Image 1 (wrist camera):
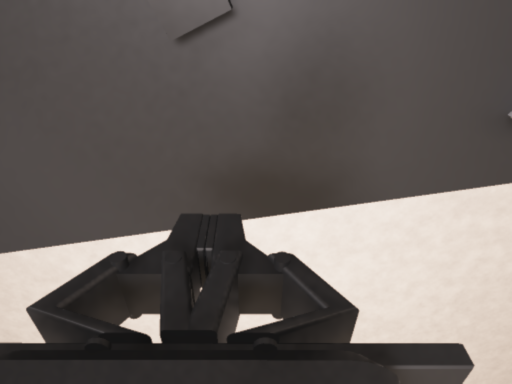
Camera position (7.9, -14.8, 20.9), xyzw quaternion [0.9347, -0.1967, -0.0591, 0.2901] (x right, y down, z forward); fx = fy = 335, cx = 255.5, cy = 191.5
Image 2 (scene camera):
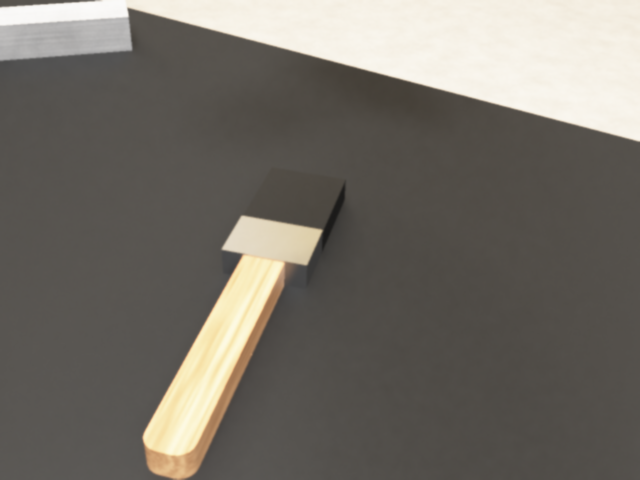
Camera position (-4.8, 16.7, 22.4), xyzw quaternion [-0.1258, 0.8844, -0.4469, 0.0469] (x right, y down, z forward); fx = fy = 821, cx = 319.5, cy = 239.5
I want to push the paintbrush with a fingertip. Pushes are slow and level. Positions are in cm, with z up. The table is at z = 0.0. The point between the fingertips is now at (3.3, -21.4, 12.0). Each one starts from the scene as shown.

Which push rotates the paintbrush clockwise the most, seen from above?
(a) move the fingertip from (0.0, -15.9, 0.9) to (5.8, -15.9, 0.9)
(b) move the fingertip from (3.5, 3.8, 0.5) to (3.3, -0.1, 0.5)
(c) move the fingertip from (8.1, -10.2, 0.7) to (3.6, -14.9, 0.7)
(c)

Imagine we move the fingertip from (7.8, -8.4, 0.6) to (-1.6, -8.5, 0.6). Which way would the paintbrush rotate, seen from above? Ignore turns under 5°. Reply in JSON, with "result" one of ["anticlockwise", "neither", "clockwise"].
{"result": "anticlockwise"}

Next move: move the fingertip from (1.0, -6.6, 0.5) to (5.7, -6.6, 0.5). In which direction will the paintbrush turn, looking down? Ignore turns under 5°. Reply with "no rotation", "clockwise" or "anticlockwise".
clockwise

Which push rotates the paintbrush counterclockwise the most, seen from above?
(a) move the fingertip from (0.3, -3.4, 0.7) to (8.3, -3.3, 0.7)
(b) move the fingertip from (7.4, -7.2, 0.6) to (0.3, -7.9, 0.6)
(b)

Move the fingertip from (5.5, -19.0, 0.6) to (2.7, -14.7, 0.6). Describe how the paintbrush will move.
It slides, and turns clockwise by about 10° (seen from above).

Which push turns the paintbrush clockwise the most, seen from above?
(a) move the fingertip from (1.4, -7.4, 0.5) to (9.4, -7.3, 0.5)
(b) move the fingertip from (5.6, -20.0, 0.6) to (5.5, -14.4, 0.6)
(a)

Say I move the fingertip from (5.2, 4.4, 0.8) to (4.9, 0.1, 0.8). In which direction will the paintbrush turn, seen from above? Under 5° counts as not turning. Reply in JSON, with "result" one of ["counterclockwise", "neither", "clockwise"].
{"result": "neither"}

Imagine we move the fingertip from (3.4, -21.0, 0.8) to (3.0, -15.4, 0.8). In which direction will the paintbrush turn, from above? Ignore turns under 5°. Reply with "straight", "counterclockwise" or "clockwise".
straight
